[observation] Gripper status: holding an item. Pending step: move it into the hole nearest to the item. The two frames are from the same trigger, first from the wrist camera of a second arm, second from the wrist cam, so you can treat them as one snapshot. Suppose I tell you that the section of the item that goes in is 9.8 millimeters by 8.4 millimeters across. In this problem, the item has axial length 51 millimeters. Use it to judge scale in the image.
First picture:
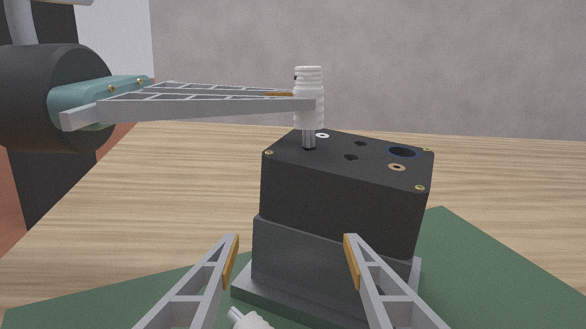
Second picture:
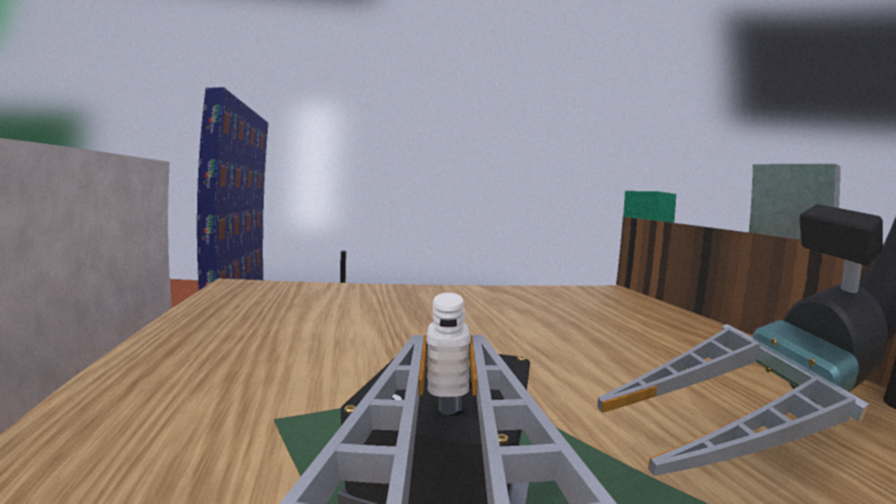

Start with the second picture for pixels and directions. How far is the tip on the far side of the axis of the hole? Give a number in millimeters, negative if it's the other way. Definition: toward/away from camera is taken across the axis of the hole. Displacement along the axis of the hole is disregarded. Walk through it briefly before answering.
The second picture: tip at [448, 409], hole at [451, 410]
The first picture: tip at [308, 145], hole at [309, 147]
Let g be the gap along the axis, d the offset away from the second picture's camera, and s the offset to the right in the second picture
s ≈ -1.5 mm
In the second picture it looks 0.3 mm out along the axis: 0.87 g + 0.49 d = 0.3
In the first picture it looks -0.4 mm across the axis (right is positive): 1.0 d - 0.09 s = -0.4
Solving: g = 0.6 mm, d = -0.5 mm
Answer: -0.5
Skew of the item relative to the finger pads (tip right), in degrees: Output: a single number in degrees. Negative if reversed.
0
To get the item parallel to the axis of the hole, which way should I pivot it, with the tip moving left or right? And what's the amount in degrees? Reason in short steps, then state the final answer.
Tip at [448, 409]
50 mm back along its center line: [448, 302]
If it were straight, that would be at [455, 298]
The difference has a component of 6.8 px left
At about 2.56 px/mm, that's 6.8 / 2.56 = 2.7 mm
Its rear end leans asin(2.7 / 50) = 3° that way, so its tip points right
Answer: Left, 3 degrees
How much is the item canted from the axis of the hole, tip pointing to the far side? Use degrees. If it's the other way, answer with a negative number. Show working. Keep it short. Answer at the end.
If it were straight, the item would be seen about 61° from end-on
It's seen about 55° from end-on
Its rear end leans 61 - 55 = 6° to the near side, so its tip points to the far side
Answer: 6
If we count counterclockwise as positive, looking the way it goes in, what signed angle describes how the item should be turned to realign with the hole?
-15°
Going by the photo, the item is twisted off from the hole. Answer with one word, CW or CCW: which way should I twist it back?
CW
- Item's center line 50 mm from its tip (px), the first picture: [308, 68]
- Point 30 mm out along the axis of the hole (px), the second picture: [456, 347]
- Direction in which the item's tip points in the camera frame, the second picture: [0.00, 0.97, 0.23]
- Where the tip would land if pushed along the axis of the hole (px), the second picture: [448, 410]
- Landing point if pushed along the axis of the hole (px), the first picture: [308, 146]
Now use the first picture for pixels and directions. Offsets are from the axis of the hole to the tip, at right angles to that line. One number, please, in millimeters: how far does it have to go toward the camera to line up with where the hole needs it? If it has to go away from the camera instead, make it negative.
+1.5 mm
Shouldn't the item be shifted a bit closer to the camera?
Yes
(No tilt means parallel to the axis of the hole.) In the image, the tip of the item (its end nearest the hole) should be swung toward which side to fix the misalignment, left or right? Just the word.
left
